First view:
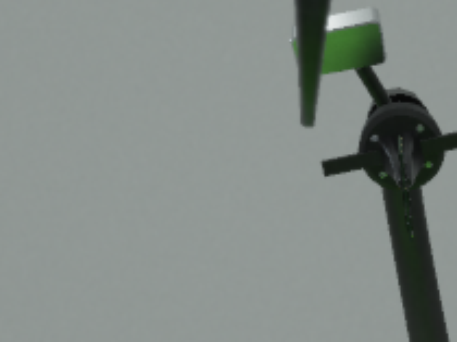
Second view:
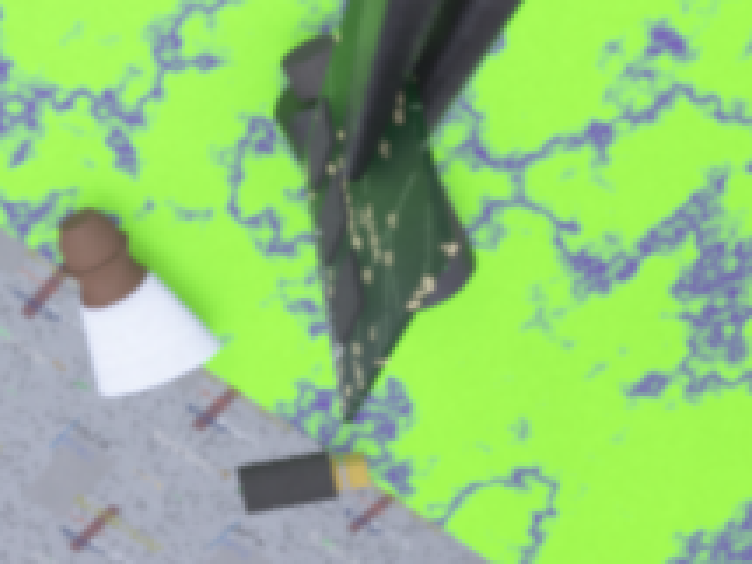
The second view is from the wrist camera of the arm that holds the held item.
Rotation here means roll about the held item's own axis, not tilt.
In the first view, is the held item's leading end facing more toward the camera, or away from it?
toward

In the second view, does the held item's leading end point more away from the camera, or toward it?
away

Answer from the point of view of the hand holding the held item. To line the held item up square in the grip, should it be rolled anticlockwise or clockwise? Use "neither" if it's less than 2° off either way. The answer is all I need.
clockwise
